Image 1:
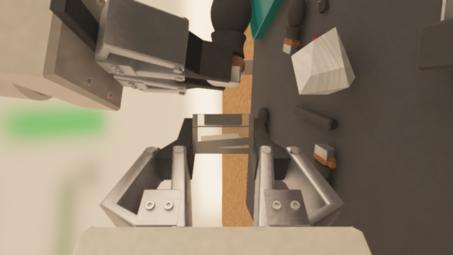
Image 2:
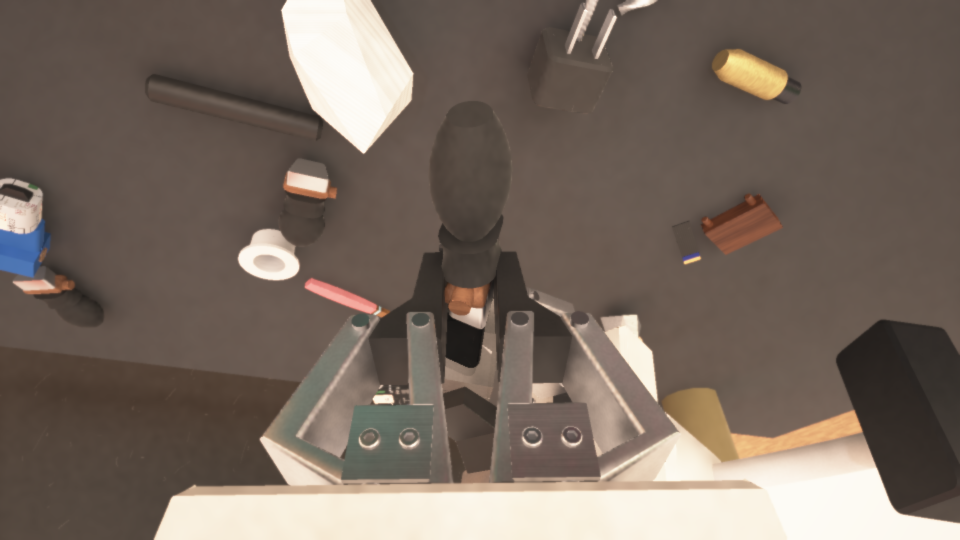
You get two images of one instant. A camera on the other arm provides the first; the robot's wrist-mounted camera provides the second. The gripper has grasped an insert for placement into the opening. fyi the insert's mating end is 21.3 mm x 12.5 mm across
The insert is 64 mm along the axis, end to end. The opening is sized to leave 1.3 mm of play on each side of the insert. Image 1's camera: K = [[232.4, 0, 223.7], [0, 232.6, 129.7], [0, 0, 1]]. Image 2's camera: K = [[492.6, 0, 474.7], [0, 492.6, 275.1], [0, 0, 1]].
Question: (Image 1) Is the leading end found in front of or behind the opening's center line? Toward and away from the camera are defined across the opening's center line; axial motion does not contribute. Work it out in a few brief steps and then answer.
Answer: Image 1: leading end at (223, 84), opening at (223, 114)
Image 2: leading end at (472, 302), opening at (460, 334)
Let g be the gap along the axis, d the offset away from image 1's camera, and s the offset to the right in image 1
s ≈ 0.4 mm
In image 1 it looks 18.9 mm out along the axis: 1.0 g - 0.01 d = 18.9
In image 2 it looks 1.9 mm across the axis (right is positive): -1.0 d = 1.9
Solving: g = 18.9 mm, d = -1.9 mm
Answer: In front
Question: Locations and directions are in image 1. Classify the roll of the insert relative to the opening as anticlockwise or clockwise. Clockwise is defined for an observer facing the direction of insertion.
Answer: Clockwise
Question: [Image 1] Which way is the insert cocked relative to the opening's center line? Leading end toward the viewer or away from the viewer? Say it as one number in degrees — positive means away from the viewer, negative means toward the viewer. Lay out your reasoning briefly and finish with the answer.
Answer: Leading end at (223, 84)
50 mm back along its center line: (231, 9)
If it were straight, that would be at (223, 3)
The difference has a component of 5.1 px away from the viewer
At about 0.74 px/mm, that's 5.1 / 0.74 = 6.9 mm
Its rear end leans asin(6.9 / 50) = 8° that way, so its leading end points toward the viewer
Answer: -8
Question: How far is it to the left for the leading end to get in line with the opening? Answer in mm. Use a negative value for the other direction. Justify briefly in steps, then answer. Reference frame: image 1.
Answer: Leading end at (223, 84), opening at (223, 114)
Gap along the axis ≈ 18.9 mm
Pushed straight in, it lands at (223, 114)
Its miss has a component of 0.6 px to the right
Scale that way ≈ 1.55 px/mm
Offset = 0.6 / 1.55 = 0.4 mm
Answer: 0.4
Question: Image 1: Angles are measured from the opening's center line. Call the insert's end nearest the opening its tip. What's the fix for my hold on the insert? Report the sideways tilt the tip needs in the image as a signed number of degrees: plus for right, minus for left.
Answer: 6°
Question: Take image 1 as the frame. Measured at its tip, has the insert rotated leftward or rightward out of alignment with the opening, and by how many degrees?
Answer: Leftward, 6°
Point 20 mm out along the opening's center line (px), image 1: (223, 82)
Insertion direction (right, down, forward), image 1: [0.00, 1.00, 0.06]
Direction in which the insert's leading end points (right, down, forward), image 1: [-0.10, 0.99, -0.08]
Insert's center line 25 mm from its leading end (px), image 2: (471, 243)
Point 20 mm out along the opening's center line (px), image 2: (466, 300)
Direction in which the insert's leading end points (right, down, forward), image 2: [0.00, 0.72, 0.70]
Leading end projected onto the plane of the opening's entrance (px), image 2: (466, 334)
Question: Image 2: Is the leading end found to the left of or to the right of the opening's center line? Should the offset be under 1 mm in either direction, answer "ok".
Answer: Right
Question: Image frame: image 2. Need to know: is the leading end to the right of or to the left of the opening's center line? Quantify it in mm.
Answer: 1.9 mm right
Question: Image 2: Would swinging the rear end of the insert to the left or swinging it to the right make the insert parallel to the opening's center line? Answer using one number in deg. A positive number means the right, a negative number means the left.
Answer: 8
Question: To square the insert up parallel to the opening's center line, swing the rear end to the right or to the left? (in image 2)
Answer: Right
